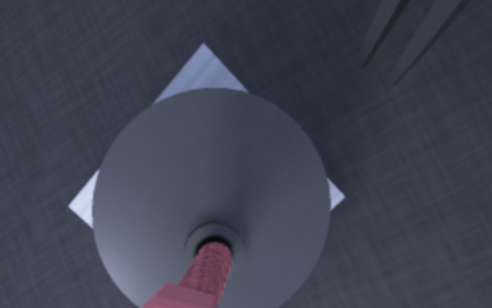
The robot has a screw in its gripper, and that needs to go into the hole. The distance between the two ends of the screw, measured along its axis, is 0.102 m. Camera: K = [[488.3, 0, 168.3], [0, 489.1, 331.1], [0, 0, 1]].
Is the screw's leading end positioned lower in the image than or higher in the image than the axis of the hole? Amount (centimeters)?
Lower, 0.03 cm

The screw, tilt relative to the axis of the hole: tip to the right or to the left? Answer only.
Right

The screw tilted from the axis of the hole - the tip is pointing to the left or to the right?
Right
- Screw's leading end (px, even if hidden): (215, 259)
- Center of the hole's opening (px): (214, 254)
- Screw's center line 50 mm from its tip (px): (198, 291)
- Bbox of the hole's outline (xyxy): [195, 236, 232, 272]

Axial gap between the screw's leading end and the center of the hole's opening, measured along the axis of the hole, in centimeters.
Hard to tell from nearly end-on: probably 0.30 to 2.70 cm. A side view would settle it.
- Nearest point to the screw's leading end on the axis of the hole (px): (215, 258)
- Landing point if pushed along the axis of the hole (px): (214, 255)
